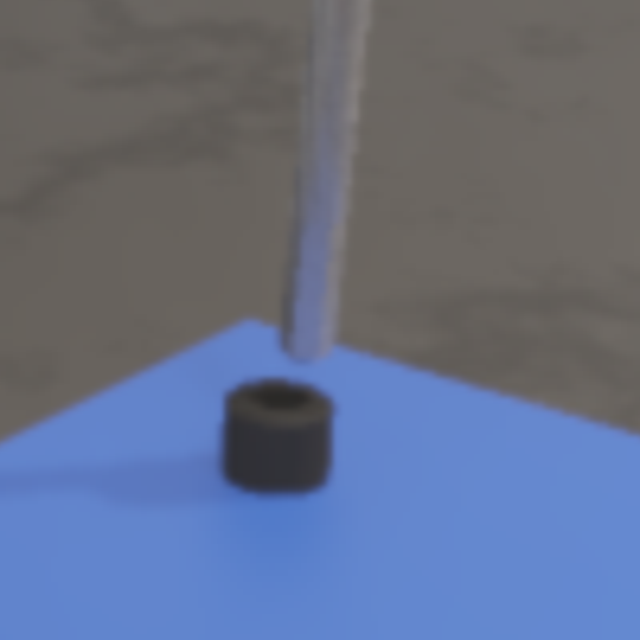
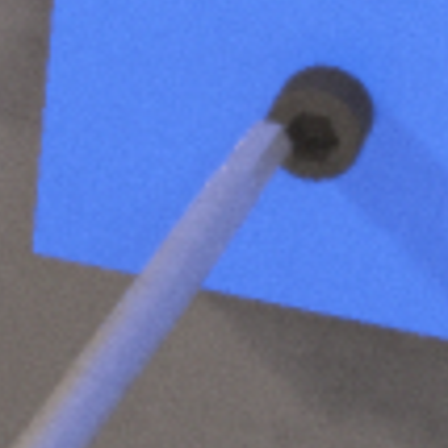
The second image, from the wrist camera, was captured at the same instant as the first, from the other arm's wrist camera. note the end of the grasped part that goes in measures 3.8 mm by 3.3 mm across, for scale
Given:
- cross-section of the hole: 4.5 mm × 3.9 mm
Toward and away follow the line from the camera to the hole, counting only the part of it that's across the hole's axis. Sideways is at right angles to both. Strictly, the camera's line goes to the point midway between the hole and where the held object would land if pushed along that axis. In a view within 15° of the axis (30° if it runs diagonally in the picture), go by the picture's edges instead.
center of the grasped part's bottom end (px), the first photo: (305, 353)
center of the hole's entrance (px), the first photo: (279, 397)
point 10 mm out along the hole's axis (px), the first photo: (286, 259)
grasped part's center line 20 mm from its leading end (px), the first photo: (333, 75)
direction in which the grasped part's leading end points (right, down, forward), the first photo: [-0.09, 0.97, 0.21]
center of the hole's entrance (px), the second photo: (311, 137)
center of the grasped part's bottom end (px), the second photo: (268, 141)
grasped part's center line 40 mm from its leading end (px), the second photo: (111, 363)
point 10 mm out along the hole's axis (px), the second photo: (283, 190)
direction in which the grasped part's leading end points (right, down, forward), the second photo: [0.36, -0.30, 0.88]
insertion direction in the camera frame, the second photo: [0.33, -0.33, 0.88]
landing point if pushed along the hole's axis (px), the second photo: (275, 129)
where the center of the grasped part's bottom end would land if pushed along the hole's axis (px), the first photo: (303, 385)

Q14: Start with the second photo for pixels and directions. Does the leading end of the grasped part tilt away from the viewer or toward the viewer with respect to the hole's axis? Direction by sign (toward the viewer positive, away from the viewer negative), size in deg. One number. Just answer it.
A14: -1

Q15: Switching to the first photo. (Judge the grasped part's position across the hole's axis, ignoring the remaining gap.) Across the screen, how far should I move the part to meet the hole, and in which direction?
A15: 2 mm to the left
